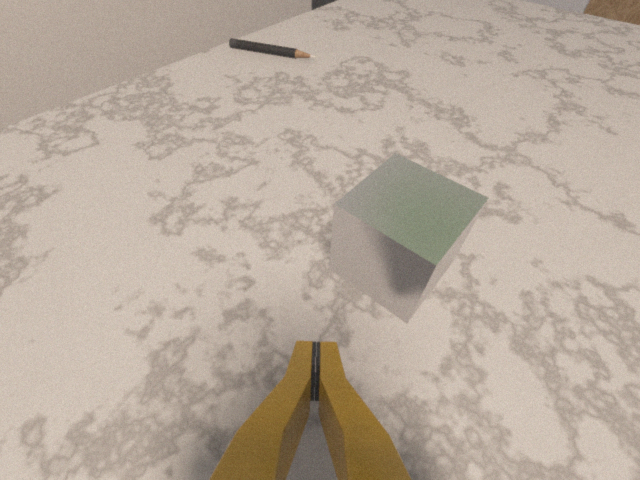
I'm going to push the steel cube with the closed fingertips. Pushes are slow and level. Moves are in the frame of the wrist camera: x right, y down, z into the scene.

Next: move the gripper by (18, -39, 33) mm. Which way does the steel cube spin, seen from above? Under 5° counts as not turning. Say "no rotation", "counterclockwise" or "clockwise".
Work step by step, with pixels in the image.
The push goes from (315, 357) to (352, 258).
In the image, it goes mostly up.
The center of mass is at (401, 236). Projected to the push's height, it's at (395, 253).
The push's line passes left of the center of mass.
Pushing up, left of the center of mass, turns it clockwise.
Answer: clockwise
